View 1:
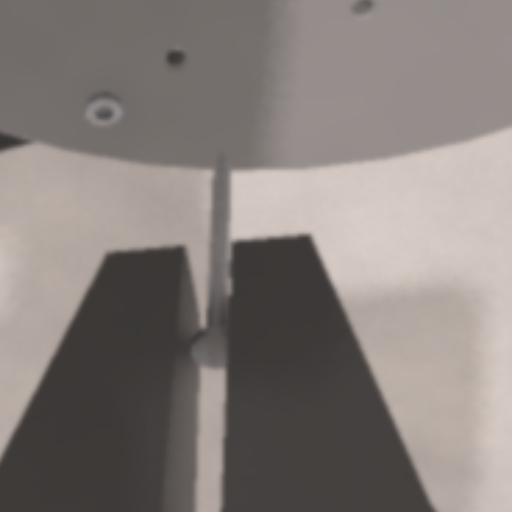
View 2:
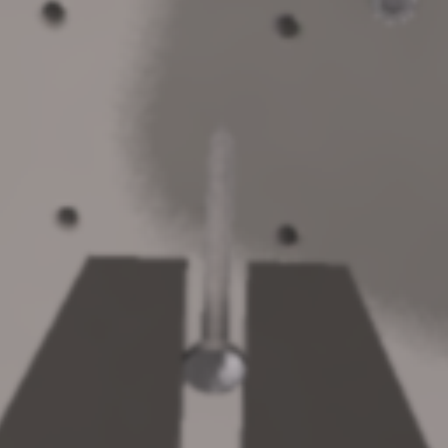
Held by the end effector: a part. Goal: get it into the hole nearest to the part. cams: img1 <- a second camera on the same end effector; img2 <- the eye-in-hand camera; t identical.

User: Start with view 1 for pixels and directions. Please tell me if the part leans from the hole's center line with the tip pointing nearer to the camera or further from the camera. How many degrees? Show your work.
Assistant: If it were straight, the part would be seen about 44° from end-on
It's seen about 36° from end-on
Its back end leans 44 - 36 = 8° nearer to the camera, so its tip points further from the camera
So: 8° further

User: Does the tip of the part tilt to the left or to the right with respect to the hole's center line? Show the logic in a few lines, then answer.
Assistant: Tip at (222, 152)
20 mm back along its center line: (218, 288)
If it were straight, that would be at (263, 302)
The difference has a component of 40.3 px to the left
At about 11.37 px/mm, that's 40.3 / 11.37 = 3.5 mm
Its back end leans asin(3.5 / 20) = 10° that way, so its tip points to the right
So: Right

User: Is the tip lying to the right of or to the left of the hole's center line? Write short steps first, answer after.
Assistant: Tip at (222, 152), hole at (176, 59)
Gap along the axis ≈ 16.6 mm
Pushed straight in, it lands at (194, 49)
Its miss has a component of 20.0 px to the right
Scale that way ≈ 9.33 px/mm
Offset = 20.0 / 9.33 = 2.1 mm
So: Right
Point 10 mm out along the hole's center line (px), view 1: (191, 120)
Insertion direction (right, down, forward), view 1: [-0.16, -0.68, 0.71]
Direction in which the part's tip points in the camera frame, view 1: [0.04, -0.62, 0.79]
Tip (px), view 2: (222, 122)
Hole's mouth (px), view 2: (286, 29)
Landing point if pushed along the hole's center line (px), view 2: (261, 35)
